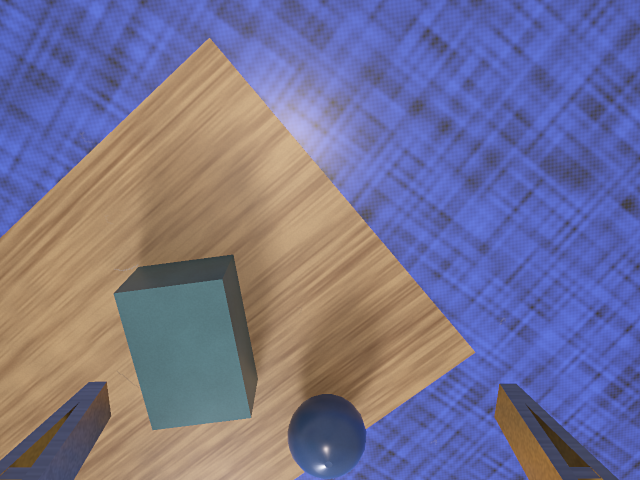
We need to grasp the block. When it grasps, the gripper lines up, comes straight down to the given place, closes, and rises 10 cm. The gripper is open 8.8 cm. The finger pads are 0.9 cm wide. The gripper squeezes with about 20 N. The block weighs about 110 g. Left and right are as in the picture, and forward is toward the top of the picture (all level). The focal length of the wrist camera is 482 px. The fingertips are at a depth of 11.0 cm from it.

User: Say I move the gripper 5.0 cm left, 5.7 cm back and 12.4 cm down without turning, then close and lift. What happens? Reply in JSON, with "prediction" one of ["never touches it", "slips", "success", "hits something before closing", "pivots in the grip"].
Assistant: {"prediction": "success"}

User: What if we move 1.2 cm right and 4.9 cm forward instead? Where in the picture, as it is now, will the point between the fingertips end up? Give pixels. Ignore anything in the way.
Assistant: (361, 186)

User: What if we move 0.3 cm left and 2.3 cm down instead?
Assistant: (294, 347)
